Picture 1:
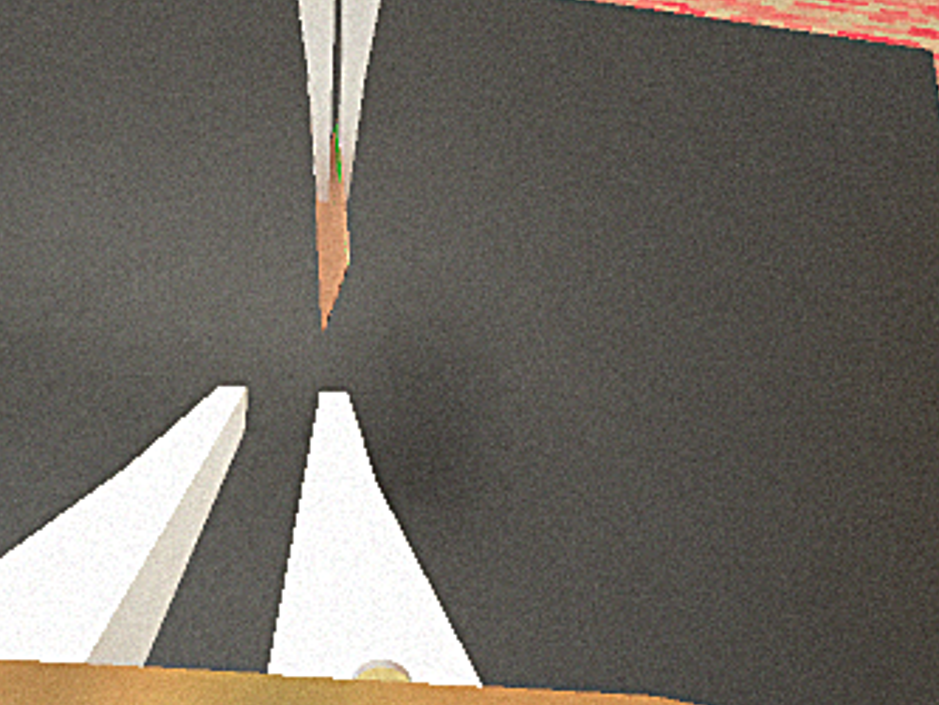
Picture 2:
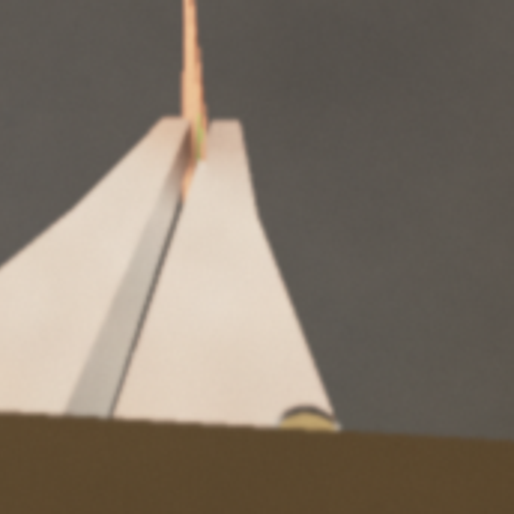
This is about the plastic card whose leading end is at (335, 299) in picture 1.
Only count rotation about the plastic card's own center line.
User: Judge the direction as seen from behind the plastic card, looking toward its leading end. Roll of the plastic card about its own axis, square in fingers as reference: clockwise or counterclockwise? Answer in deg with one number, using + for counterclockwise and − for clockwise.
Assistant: 9
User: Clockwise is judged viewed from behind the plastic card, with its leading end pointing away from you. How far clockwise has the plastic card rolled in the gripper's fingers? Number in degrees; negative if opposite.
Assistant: -9
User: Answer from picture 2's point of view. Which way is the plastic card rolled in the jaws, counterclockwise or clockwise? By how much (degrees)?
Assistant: Counterclockwise, 9°
